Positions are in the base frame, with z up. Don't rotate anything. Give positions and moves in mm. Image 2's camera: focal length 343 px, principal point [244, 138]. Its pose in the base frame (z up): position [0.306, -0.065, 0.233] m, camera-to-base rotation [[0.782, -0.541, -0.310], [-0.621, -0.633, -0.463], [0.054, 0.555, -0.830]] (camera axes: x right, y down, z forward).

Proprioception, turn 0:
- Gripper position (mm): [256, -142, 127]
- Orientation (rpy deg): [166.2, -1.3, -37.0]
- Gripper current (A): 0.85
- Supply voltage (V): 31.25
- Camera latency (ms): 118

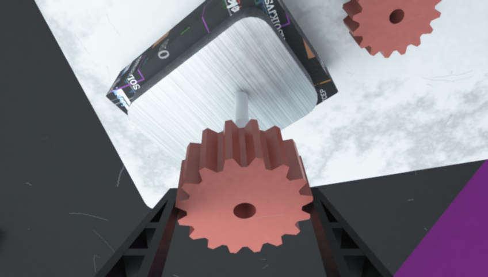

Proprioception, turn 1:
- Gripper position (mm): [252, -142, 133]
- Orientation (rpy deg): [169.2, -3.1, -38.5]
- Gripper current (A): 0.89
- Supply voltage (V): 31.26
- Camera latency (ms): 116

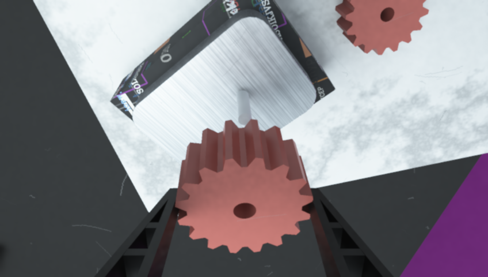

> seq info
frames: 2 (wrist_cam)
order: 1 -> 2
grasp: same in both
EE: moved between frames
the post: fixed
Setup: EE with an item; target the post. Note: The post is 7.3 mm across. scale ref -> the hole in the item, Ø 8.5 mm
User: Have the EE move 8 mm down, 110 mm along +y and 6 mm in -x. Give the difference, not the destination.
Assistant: [-6, 110, -8]

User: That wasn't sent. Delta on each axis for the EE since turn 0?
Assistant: [-4, 0, 6]
